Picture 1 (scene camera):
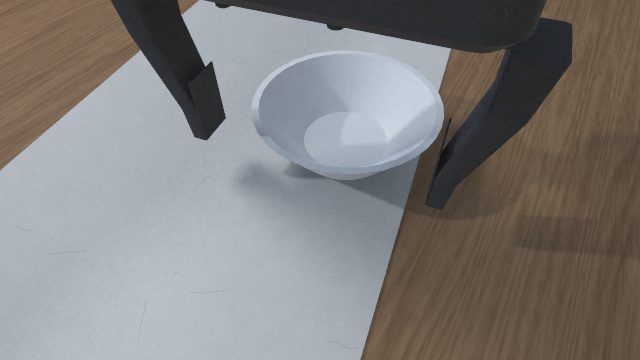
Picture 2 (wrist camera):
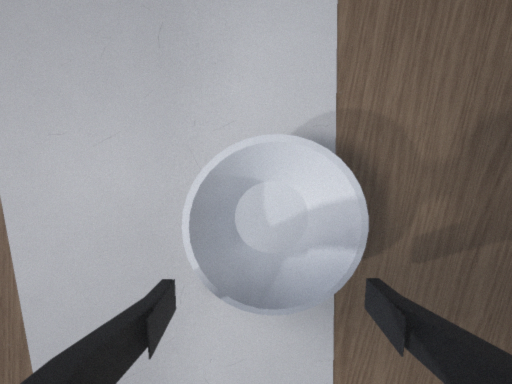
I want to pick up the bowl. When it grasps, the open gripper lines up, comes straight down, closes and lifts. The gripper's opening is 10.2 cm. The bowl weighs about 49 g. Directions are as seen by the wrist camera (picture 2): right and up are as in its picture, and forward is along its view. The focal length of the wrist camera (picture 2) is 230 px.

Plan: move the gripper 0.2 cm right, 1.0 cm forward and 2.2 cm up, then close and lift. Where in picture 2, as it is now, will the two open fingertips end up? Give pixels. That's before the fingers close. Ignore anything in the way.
(184, 248) and (360, 247)

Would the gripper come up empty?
No

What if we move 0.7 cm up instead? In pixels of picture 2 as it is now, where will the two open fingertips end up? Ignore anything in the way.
(175, 280) and (365, 279)

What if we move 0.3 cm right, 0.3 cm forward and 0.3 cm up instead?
(183, 286) and (368, 285)
